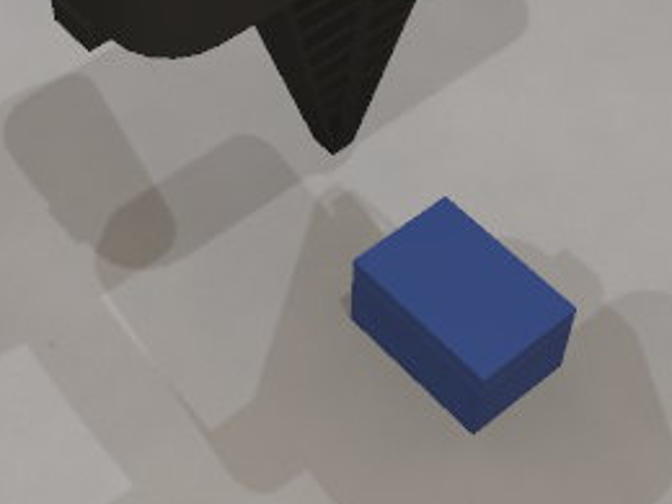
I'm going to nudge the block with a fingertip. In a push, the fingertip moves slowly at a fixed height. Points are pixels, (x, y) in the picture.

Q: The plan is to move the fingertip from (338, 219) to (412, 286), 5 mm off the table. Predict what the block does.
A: It slides along with almost no turn.
